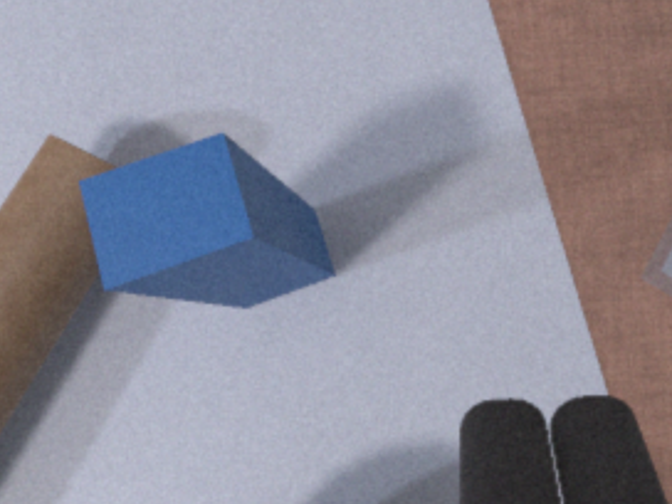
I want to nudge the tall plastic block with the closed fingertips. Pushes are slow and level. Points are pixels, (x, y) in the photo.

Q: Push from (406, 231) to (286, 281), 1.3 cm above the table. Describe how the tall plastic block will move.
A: It slides, and turns clockwise by about 60° (seen from above).
